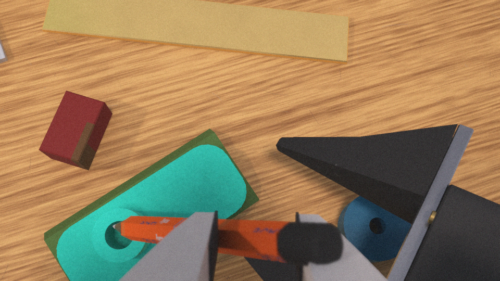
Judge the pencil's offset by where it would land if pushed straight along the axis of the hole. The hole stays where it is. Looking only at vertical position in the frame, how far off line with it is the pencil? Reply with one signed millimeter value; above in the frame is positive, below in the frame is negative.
+3.6 mm
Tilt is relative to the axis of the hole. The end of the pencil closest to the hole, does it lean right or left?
It leans left.
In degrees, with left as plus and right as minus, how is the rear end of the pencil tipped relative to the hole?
-28°
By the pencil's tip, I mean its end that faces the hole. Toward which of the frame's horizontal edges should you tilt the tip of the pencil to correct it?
Toward the bottom edge
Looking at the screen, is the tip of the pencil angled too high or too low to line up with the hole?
Too high
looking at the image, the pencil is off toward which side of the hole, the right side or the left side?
the left side
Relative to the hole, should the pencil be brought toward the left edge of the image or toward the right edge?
It should be brought toward the right edge.
